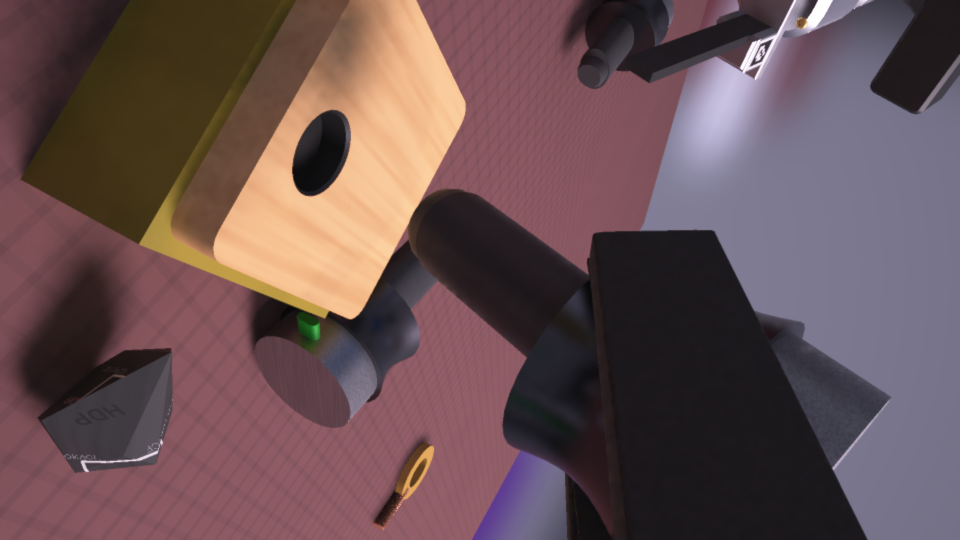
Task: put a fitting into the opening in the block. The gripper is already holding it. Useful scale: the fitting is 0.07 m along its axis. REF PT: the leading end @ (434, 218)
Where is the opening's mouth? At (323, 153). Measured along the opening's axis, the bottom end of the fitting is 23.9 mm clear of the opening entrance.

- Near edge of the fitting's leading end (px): (415, 208)
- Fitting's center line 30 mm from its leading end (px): (558, 317)
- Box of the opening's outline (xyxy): [294, 113, 348, 193]
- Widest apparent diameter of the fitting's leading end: 68 px
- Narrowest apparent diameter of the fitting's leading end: 41 px
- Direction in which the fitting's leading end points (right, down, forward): [-0.66, -0.54, 0.52]
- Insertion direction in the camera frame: [-0.87, -0.41, 0.29]
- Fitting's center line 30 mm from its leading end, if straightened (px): (591, 289)
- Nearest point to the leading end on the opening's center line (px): (434, 203)
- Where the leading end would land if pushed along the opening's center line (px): (325, 169)
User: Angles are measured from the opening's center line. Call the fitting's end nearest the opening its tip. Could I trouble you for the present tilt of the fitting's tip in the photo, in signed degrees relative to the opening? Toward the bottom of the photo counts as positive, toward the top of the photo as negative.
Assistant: -11°
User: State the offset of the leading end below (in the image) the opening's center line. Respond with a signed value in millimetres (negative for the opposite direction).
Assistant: 2
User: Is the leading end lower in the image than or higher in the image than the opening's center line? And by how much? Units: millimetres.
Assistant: Lower, 2 mm
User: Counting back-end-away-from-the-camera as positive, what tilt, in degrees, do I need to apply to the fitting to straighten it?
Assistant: 16 degrees
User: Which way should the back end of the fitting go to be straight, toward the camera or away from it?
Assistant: Away from the camera, by 16°.
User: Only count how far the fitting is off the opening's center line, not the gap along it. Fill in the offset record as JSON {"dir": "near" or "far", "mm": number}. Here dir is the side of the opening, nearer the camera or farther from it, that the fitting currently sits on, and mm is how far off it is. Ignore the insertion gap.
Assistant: {"dir": "far", "mm": 3}
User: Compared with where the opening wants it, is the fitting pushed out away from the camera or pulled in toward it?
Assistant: Pushed out
